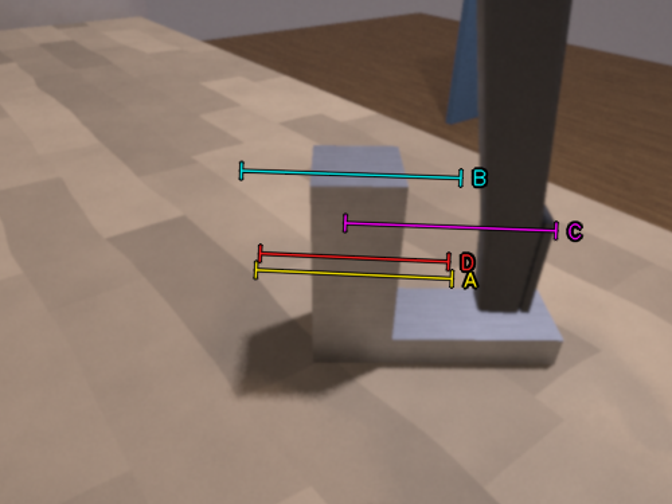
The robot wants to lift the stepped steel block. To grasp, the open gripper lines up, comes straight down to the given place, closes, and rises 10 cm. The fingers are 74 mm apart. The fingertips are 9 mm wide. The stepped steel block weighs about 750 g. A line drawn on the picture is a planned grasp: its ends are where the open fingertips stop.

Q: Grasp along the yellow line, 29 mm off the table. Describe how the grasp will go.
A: It's held firmly, and lifts cleanly.
